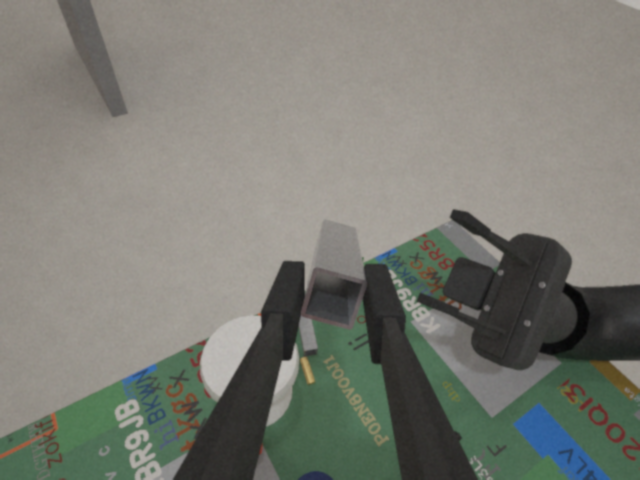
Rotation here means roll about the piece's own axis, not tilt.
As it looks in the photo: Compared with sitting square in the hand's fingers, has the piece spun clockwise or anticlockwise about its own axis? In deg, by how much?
14.0 degrees clockwise
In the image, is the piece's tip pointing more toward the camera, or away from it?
Away
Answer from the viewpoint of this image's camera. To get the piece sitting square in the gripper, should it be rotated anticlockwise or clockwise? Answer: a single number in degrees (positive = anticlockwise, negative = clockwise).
14.0
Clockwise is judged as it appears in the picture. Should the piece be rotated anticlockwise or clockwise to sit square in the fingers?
Anticlockwise
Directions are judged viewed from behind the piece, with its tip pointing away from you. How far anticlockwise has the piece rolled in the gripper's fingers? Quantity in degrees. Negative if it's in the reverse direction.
-14.0
